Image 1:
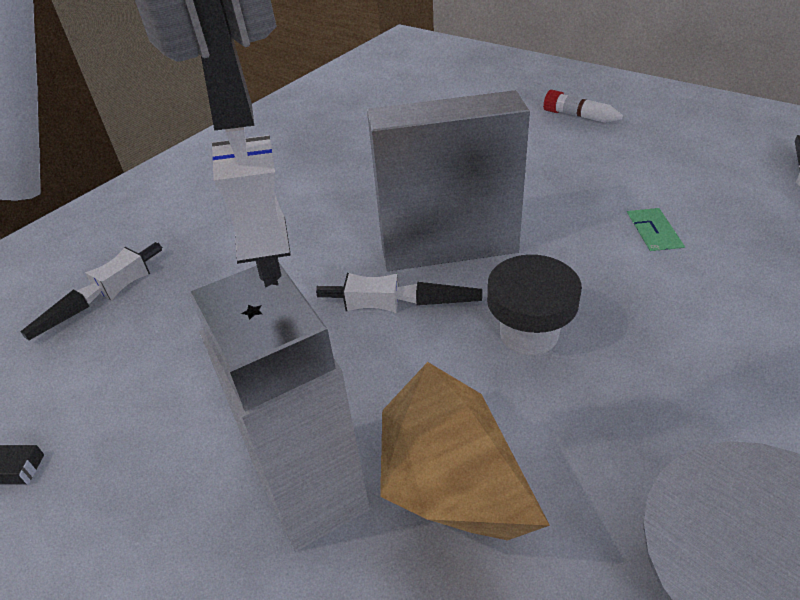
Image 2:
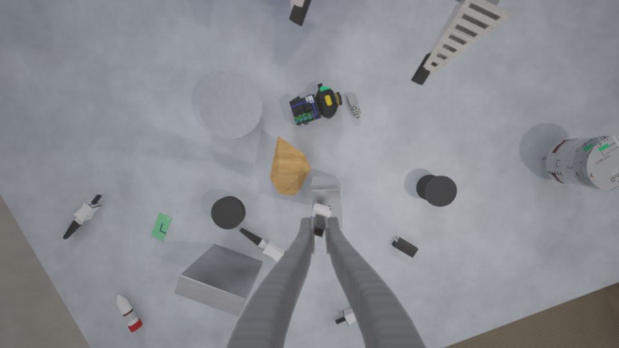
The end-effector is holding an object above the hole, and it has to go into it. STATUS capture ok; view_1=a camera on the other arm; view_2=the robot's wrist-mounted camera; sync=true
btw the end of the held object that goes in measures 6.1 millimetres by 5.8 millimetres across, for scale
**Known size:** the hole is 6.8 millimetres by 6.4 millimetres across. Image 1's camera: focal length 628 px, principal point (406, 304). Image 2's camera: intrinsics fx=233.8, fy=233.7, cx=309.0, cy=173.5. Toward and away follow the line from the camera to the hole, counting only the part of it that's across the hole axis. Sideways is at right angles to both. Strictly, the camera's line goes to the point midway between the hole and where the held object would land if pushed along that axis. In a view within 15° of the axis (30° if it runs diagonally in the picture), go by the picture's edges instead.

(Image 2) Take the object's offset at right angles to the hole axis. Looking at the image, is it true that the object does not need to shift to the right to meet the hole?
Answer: No
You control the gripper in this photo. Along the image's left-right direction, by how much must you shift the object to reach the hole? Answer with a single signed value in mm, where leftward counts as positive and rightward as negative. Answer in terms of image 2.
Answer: -7.5 mm
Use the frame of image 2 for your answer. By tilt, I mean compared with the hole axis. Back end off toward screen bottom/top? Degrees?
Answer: Toward screen top, 7°
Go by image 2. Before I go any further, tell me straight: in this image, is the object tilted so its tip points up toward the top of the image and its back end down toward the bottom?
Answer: No
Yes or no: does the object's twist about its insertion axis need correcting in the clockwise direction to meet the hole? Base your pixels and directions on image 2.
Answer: No
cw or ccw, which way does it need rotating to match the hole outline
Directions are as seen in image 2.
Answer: ccw
